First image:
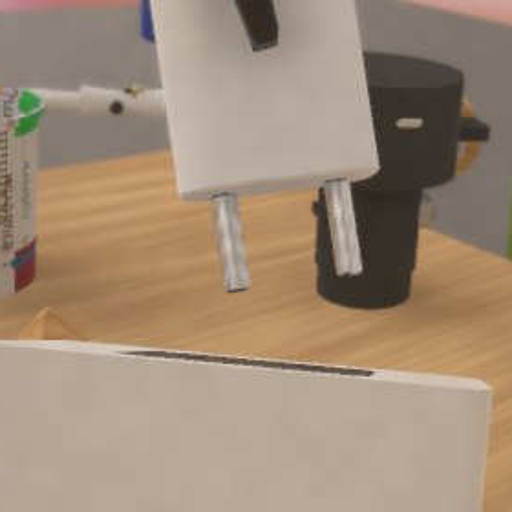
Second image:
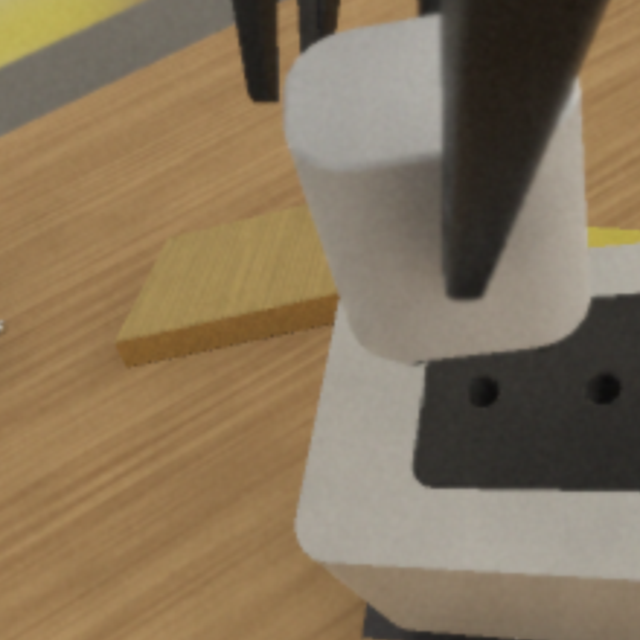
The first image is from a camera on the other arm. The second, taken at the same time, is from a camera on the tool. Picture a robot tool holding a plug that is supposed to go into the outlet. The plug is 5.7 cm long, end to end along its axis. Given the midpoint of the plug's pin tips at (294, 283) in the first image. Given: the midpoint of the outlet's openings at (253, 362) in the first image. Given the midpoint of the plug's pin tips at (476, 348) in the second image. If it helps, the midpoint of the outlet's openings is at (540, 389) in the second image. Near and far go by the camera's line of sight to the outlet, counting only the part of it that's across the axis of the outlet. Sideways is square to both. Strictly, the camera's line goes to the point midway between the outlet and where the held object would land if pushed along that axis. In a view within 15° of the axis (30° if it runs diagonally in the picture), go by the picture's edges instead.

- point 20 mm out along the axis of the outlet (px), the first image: (266, 243)
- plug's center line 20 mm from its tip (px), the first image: (277, 165)
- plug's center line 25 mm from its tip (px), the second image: (457, 249)
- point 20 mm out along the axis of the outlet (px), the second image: (497, 325)
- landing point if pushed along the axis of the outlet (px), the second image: (507, 390)
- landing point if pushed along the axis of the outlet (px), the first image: (286, 365)
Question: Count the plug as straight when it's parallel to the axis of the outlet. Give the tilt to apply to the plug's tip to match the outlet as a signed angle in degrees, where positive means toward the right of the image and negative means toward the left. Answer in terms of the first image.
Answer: -14°
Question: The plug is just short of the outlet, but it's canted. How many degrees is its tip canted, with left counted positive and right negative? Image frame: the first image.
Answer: -14°
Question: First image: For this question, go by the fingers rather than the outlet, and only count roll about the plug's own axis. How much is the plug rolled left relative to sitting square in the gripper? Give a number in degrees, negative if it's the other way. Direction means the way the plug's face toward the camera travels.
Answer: 0
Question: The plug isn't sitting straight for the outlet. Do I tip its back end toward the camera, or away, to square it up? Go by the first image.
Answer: Away
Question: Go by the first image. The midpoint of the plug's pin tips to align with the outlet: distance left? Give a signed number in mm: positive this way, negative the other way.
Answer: +5.4
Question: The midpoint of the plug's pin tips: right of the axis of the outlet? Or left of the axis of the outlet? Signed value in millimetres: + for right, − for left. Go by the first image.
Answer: +5.4
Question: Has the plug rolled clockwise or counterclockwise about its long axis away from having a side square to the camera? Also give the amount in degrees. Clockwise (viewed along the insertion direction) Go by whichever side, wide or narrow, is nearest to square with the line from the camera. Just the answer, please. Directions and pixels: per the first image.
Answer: 7° counterclockwise
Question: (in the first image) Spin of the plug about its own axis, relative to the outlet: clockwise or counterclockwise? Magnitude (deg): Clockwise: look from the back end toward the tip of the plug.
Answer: 13° counterclockwise
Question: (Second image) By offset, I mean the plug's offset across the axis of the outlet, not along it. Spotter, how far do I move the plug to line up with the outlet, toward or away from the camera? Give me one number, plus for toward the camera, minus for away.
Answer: +3.2 mm
